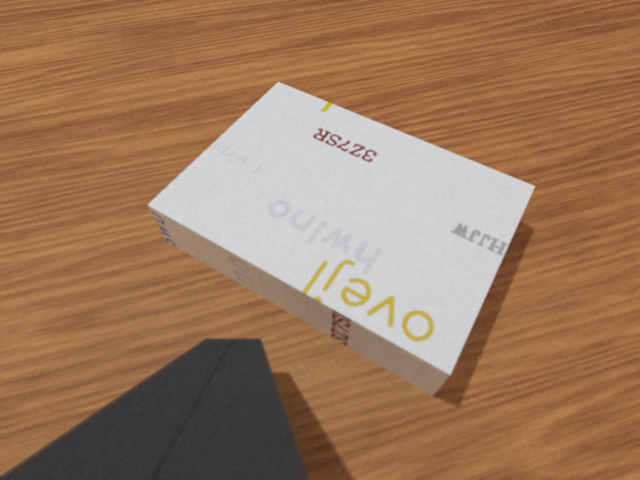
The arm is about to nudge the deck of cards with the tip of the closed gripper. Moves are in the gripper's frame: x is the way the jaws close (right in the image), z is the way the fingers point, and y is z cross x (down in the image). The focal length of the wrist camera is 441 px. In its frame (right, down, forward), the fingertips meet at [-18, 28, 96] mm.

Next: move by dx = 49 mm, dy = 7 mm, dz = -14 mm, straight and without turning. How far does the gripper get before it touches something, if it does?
All the way
